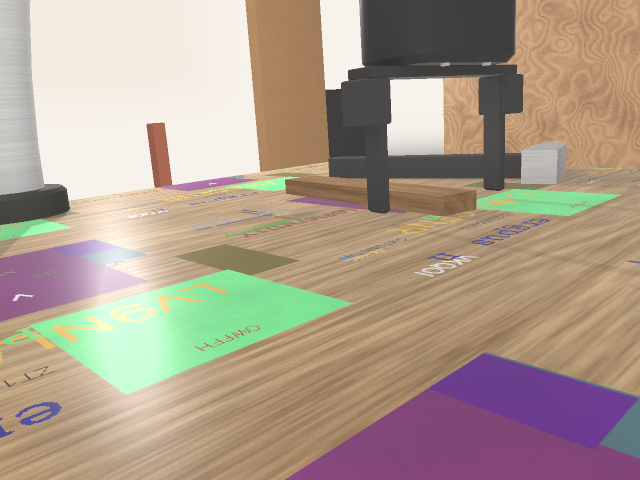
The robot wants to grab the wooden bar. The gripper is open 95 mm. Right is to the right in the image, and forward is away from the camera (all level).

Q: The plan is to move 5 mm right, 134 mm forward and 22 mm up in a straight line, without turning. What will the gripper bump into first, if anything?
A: Nothing
